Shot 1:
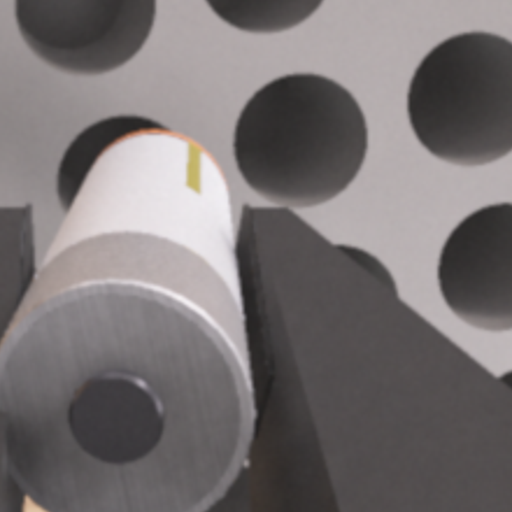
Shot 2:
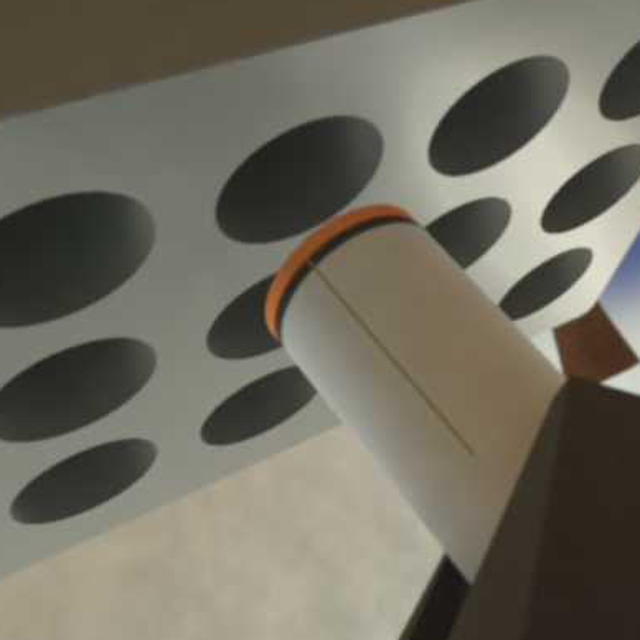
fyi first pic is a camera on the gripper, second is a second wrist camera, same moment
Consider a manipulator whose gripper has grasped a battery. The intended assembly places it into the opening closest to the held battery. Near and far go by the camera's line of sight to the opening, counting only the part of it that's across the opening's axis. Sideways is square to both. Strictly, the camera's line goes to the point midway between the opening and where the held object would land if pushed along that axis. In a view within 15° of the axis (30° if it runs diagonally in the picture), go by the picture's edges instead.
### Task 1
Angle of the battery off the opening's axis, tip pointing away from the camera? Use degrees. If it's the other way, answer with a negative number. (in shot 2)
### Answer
8.5
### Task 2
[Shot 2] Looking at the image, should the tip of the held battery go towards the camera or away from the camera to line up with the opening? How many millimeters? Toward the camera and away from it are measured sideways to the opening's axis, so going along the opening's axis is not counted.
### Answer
towards, 2.5 mm
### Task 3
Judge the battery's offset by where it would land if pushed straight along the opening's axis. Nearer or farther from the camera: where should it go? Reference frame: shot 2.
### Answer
nearer
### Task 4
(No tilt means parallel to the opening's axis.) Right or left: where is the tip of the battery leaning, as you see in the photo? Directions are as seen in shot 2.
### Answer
left
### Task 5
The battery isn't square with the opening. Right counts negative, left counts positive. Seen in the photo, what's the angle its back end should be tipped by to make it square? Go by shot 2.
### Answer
7.3°
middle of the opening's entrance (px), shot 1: (125, 183)
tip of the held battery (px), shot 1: (155, 200)
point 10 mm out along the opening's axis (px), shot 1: (133, 198)
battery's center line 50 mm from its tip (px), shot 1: (133, 320)
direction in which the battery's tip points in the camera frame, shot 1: [0.12, -0.12, 0.99]
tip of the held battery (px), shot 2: (343, 275)
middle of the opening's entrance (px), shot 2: (302, 182)
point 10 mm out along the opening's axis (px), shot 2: (343, 247)
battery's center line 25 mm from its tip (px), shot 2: (473, 424)
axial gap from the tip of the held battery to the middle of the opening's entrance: 11.8 mm
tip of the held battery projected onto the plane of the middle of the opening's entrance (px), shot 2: (295, 199)
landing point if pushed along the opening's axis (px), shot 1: (144, 182)
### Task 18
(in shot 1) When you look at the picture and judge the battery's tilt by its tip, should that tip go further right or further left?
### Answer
The tip should go further left.
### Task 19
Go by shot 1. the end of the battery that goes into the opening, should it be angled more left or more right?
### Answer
left
